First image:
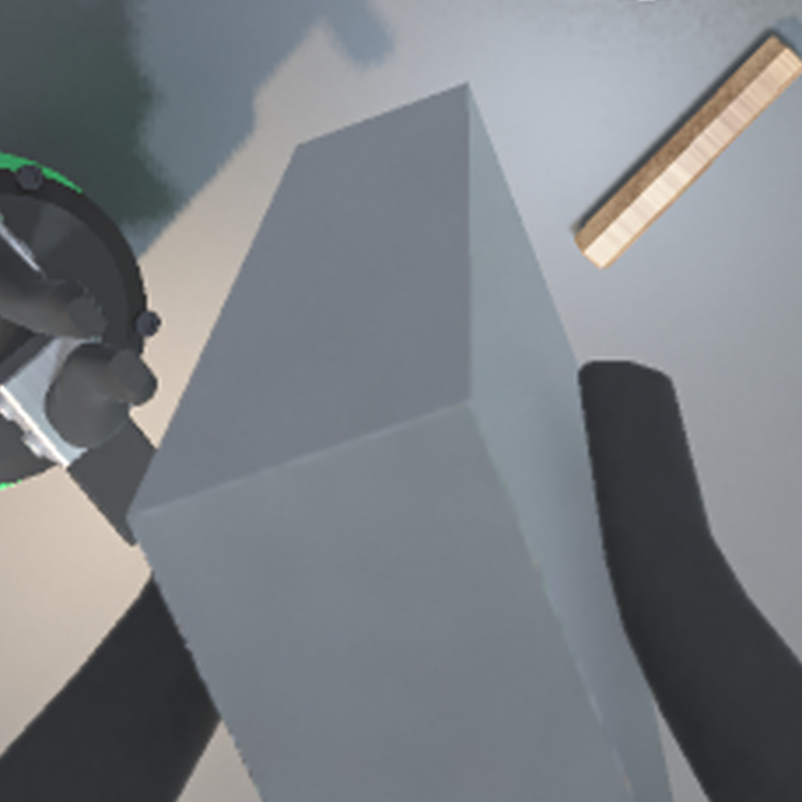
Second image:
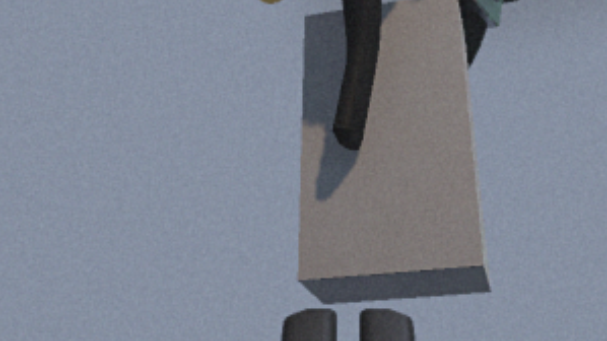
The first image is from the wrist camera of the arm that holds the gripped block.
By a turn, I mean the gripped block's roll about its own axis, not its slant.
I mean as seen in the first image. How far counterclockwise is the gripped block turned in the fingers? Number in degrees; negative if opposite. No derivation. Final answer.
21
